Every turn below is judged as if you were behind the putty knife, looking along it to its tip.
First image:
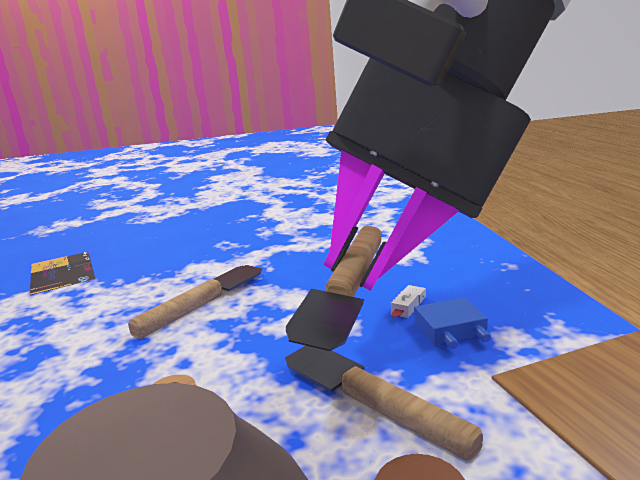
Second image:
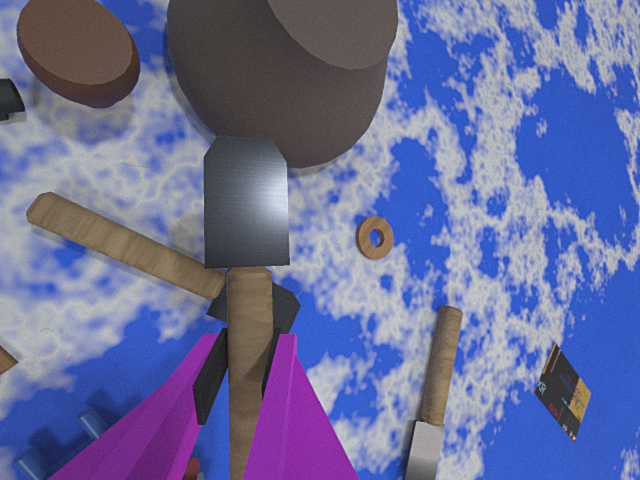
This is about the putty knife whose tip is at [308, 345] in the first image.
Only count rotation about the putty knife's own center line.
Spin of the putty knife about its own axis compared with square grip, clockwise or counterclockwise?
clockwise
